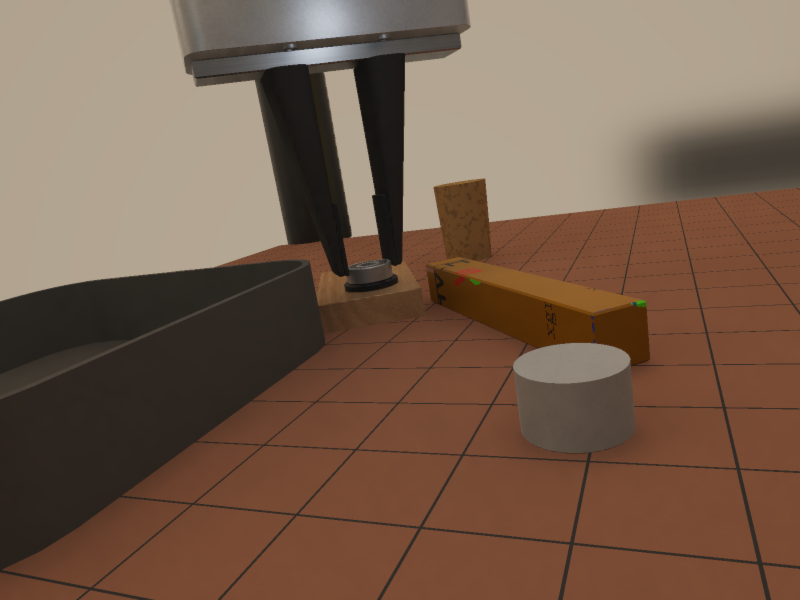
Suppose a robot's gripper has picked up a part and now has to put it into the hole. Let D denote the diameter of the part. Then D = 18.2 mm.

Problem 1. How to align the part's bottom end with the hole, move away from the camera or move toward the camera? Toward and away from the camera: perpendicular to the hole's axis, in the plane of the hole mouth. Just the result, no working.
away
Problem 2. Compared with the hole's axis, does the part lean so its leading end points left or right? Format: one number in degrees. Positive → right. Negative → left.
0
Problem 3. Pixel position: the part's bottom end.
(370, 278)
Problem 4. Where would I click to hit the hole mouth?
(370, 279)
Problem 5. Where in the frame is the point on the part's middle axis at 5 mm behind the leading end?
(368, 266)
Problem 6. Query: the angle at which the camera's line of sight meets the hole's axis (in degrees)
80
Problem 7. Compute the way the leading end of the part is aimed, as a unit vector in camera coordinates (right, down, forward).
[0.16, 0.96, 0.22]
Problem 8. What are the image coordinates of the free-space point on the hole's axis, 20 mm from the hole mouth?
(362, 232)
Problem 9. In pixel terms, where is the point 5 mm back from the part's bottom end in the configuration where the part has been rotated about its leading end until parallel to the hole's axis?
(368, 266)
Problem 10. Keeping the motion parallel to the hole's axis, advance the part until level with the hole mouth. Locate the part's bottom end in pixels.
(371, 285)
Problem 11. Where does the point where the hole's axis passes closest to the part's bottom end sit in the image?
(369, 273)
